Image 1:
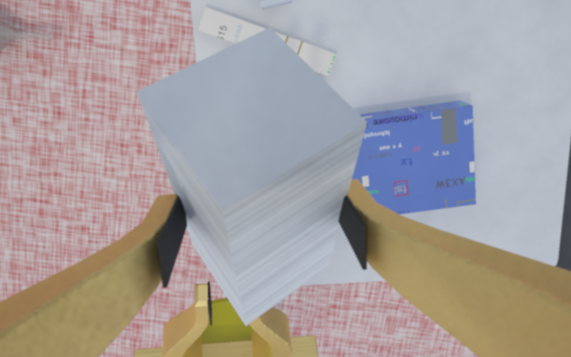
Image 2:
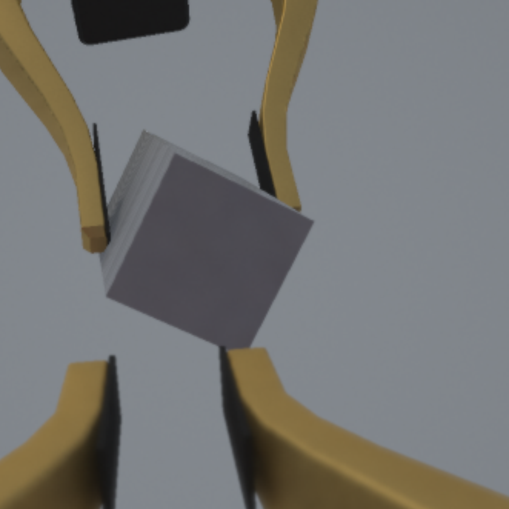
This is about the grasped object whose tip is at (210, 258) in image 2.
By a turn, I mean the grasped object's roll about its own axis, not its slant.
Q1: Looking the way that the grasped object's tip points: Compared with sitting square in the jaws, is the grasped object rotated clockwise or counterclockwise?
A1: counterclockwise
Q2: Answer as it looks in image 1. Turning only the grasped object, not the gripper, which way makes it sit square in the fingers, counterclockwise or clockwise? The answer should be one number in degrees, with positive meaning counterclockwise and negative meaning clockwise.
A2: -30
